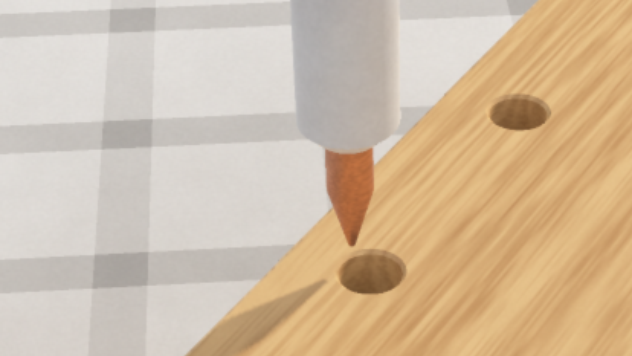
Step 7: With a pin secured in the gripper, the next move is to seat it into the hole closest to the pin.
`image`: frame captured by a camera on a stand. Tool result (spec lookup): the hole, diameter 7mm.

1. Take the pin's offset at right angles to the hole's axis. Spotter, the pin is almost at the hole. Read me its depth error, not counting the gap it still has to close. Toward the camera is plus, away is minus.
-1.2 mm
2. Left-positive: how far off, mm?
1.9 mm
